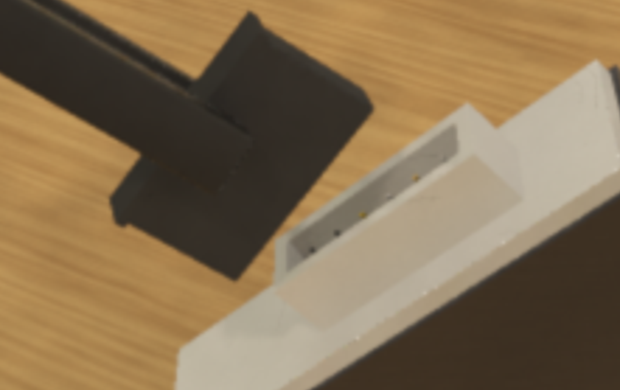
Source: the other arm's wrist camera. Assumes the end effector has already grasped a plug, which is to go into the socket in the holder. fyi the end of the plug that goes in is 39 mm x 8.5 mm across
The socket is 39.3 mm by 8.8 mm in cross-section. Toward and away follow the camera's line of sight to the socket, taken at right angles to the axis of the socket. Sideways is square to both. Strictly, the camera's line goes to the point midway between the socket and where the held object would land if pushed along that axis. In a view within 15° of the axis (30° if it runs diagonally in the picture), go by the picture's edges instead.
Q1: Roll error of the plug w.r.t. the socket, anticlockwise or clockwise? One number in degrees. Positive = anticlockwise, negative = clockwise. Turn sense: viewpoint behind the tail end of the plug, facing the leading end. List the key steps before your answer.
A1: Across its leading end, its midline runs from [231, 271] to [370, 98]
Matched to the socket, that would run from [228, 253] to [375, 115]
So it's rolled about 15° anticlockwise
So: +15

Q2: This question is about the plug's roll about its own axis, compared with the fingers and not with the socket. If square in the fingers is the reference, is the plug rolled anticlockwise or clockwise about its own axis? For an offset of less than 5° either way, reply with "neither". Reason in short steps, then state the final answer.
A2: Across its leading end, its midline runs from [231, 271] to [370, 98]
Square in the fingers, that would run from [235, 279] to [364, 91]
So it's rolled about 9° clockwise
So: clockwise

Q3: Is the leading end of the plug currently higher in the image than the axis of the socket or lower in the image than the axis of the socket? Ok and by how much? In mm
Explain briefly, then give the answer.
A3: Leading end at [299, 187], socket at [368, 199]
Gap along the axis ≈ 12.3 mm
Pushed straight in, it lands at [348, 228]
Its miss has a component of 34.9 px toward the bottom of the picture
Scale that way ≈ 5.81 px/mm
Offset = 34.9 / 5.81 = 6.0 mm
So: 6.0 mm lower

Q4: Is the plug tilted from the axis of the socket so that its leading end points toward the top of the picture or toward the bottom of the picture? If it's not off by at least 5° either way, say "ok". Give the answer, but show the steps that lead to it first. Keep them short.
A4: Leading end at [299, 187]
10 mm back along its center line: [252, 160]
If it were straight, that would be at [257, 152]
The difference has a component of 8.9 px toward the bottom of the picture
At about 5.99 px/mm, that's 8.9 / 5.99 = 1.5 mm
Its tail end leans asin(1.5 / 10) = 9° that way, so its leading end points toward the top of the picture
So: up

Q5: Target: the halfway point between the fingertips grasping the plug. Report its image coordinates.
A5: [214, 140]

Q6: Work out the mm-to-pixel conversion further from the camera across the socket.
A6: 2.8

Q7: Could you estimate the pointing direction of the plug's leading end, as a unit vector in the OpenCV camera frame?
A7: [0.82, 0.45, 0.36]

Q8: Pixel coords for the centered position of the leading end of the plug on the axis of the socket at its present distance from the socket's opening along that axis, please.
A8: [319, 158]
